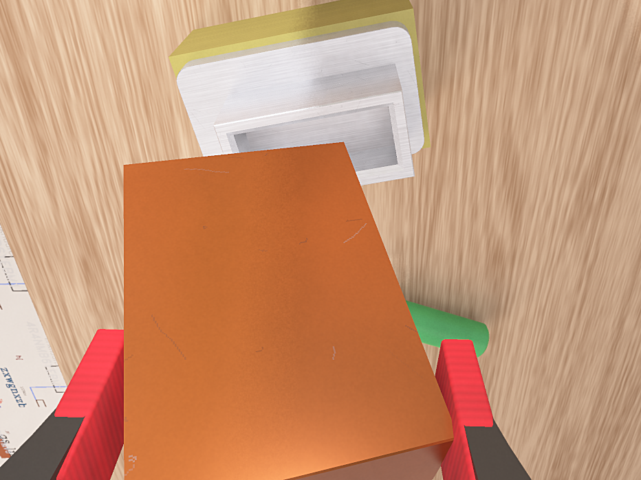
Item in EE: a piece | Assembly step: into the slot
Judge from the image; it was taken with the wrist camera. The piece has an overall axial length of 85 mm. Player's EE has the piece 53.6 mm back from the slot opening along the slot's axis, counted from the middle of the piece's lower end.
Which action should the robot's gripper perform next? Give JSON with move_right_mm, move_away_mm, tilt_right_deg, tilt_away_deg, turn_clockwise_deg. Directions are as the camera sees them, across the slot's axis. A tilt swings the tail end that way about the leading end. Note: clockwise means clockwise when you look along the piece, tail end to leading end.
{"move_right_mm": 22.1, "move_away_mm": 11.2, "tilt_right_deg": -18, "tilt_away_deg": -13, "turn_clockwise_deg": -14}
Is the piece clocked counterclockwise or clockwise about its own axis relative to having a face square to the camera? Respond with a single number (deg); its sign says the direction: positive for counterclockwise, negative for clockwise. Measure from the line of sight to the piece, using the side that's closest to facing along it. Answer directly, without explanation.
-5
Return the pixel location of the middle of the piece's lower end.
(241,183)
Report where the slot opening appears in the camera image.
(316,152)
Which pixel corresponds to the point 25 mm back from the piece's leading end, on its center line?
(254,250)
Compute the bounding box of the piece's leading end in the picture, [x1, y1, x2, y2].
[123, 141, 343, 224]
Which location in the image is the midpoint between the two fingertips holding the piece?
(287,366)
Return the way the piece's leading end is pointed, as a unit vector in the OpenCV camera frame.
[-0.26, -0.73, 0.63]
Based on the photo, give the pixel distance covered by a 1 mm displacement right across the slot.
2.6
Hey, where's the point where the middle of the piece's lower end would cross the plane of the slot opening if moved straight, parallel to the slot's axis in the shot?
(263,112)
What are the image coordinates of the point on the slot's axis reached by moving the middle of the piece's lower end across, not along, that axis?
(309,229)
